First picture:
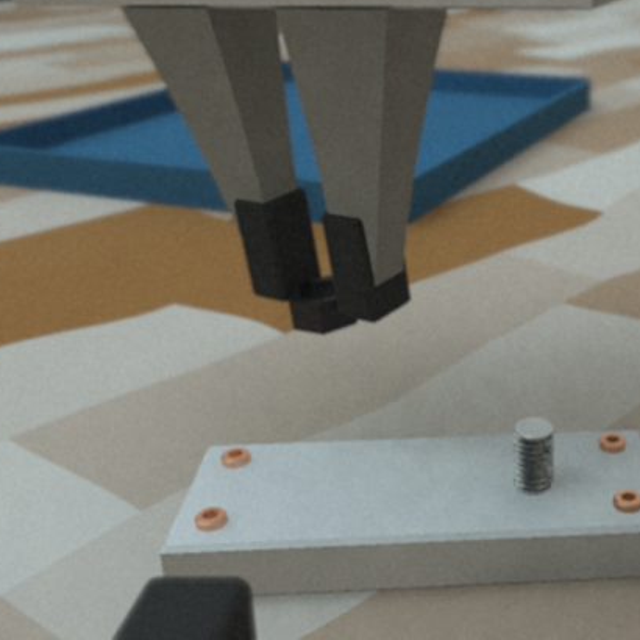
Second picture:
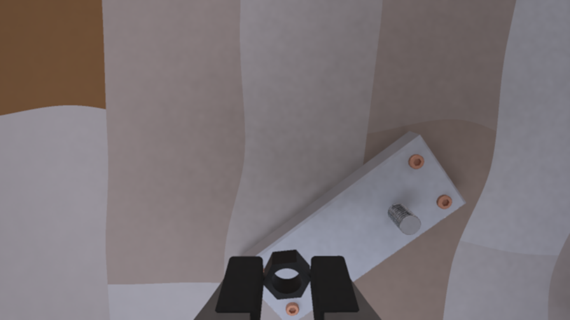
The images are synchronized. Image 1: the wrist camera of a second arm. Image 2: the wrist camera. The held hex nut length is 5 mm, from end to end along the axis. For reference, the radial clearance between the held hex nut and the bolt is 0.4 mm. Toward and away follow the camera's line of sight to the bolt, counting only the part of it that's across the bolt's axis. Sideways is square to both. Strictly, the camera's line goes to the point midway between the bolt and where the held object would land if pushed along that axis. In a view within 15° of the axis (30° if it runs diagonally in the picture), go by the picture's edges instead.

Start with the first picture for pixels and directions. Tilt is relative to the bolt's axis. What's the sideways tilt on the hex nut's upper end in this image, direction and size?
Left, 5°
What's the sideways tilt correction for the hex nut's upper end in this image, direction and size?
Right, 5°
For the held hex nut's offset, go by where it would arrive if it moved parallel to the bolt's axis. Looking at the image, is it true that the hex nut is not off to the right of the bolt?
Yes
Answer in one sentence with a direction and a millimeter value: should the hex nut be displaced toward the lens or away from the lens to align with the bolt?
It should be displaced 18.6 mm toward the lens.
